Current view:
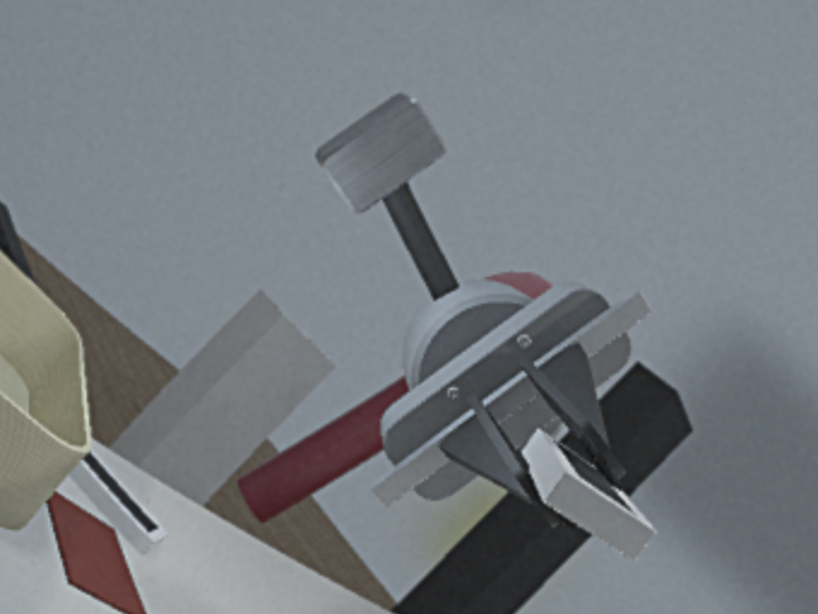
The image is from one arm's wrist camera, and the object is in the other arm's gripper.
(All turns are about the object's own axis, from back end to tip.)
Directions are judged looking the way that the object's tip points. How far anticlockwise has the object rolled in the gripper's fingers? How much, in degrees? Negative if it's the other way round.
-19
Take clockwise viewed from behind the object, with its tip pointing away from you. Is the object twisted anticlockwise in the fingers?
No
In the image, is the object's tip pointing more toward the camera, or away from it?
Toward
